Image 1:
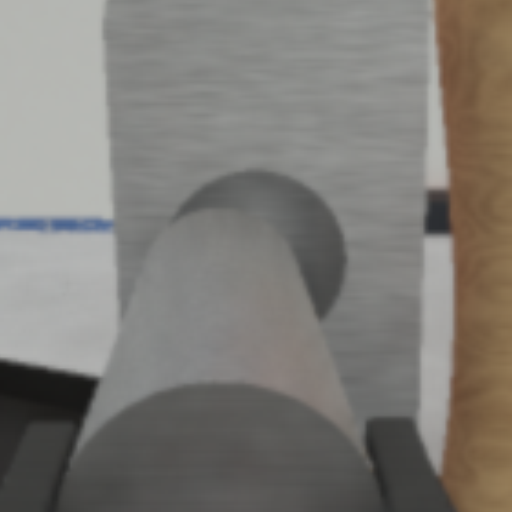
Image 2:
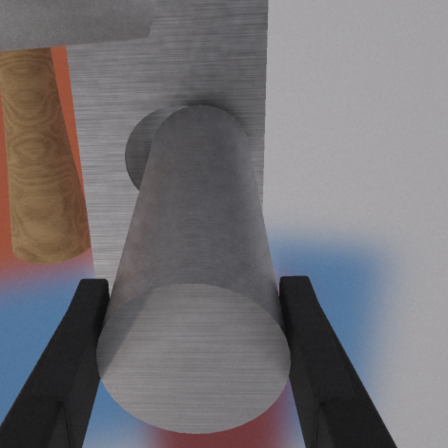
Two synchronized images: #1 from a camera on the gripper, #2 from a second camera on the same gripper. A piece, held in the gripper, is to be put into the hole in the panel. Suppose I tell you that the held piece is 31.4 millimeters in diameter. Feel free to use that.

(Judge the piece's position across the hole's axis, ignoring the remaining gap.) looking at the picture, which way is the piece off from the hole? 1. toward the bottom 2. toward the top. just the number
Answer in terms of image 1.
1
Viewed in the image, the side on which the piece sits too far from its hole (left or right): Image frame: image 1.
Left
